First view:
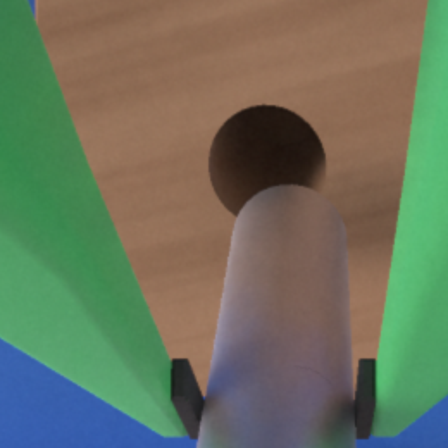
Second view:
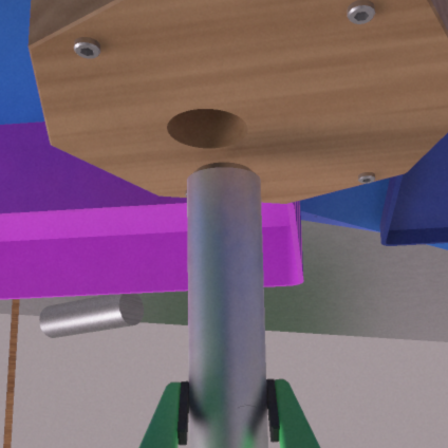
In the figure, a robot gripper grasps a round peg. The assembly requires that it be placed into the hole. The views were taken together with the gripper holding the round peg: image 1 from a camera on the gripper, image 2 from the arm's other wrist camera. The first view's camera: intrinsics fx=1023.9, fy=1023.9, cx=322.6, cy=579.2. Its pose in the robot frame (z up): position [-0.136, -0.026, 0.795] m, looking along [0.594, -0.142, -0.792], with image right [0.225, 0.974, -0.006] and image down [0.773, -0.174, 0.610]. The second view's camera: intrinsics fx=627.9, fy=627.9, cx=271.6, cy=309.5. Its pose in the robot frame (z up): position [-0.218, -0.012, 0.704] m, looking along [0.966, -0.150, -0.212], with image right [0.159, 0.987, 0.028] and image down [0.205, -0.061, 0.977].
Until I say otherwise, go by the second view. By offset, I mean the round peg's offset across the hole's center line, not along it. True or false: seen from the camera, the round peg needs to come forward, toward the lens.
True

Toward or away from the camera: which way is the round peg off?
Away from the camera

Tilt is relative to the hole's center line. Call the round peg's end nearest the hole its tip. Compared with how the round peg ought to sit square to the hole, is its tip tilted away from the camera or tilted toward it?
Toward it

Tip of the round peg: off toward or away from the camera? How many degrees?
Toward, 3.3°

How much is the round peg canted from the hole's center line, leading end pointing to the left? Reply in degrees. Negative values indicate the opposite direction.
0.4
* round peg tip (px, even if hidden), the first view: (290, 237)
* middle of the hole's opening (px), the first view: (267, 168)
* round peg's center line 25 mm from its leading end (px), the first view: (285, 313)
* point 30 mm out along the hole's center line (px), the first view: (256, 236)
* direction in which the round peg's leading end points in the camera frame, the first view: [0.00, -0.65, 0.76]
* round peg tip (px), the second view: (223, 173)
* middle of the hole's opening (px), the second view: (207, 129)
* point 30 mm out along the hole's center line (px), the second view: (208, 259)
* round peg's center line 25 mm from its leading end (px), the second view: (225, 278)
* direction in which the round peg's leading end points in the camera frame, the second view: [-0.03, -0.99, 0.16]
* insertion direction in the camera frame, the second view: [-0.03, -0.98, 0.21]
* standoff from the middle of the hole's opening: 7 mm
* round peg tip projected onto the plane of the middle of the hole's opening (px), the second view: (223, 146)
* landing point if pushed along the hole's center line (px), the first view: (291, 222)
